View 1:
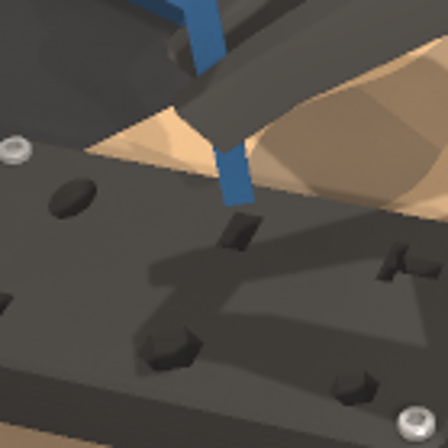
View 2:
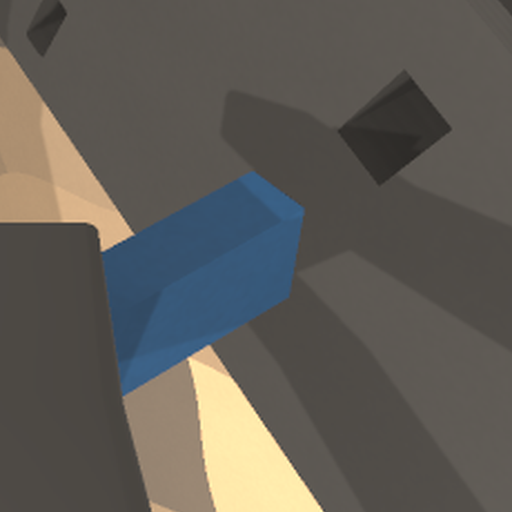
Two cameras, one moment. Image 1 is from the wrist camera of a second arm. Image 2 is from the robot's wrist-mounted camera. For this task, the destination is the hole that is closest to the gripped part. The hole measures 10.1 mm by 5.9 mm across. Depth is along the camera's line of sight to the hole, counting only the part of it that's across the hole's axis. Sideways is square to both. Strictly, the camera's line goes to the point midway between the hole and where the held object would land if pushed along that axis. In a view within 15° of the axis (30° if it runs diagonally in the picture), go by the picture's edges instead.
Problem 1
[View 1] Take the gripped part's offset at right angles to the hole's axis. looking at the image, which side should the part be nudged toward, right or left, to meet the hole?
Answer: left
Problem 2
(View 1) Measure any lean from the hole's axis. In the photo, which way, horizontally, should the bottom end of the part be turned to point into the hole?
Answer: Left
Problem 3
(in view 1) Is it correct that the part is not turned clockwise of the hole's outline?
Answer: Yes
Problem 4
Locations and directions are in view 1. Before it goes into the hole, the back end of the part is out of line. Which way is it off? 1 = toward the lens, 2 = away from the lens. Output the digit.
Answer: 1
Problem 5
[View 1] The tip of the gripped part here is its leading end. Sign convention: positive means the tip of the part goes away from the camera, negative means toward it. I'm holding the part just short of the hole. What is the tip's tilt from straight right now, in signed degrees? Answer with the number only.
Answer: 2.6
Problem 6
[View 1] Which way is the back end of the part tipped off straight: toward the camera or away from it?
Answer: The back end is tipped toward the camera.
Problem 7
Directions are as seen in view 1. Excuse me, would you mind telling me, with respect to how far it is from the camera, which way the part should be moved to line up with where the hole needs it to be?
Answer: Farther from the camera
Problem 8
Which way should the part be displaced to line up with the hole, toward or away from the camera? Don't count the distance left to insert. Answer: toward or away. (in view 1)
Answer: away
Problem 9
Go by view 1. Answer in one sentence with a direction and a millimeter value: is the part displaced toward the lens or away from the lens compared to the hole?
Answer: It is displaced 3.2 mm toward the lens.
